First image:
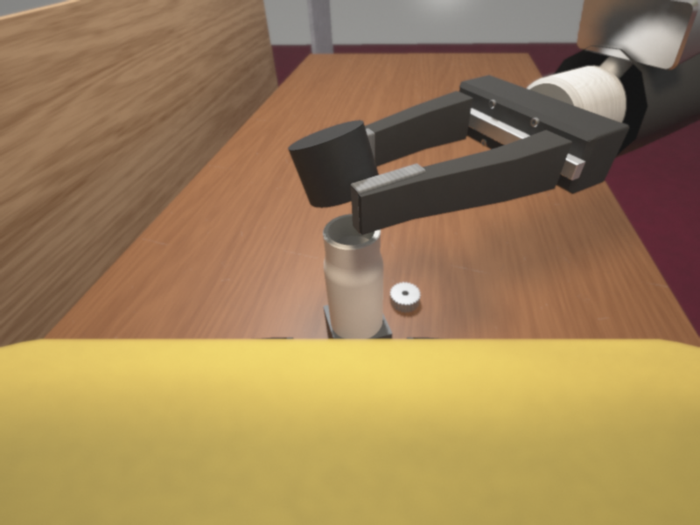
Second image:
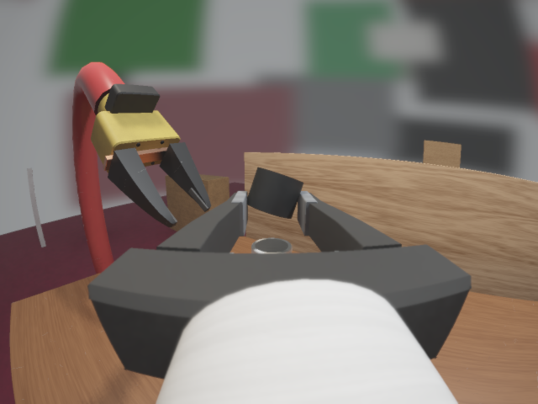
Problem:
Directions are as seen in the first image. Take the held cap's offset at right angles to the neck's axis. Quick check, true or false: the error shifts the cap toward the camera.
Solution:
True
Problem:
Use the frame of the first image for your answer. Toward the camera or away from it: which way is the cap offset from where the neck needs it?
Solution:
Toward
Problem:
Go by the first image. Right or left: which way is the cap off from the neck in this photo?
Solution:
It's off to the left.
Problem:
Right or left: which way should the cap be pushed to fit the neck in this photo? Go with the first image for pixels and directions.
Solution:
It should be pushed to the right.
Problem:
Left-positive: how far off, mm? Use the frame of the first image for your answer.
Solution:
2.4 mm
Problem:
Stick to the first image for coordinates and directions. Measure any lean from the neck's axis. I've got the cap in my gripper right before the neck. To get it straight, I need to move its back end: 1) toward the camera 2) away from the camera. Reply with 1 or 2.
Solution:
1
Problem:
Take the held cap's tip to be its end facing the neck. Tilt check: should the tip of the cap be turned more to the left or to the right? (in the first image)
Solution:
left
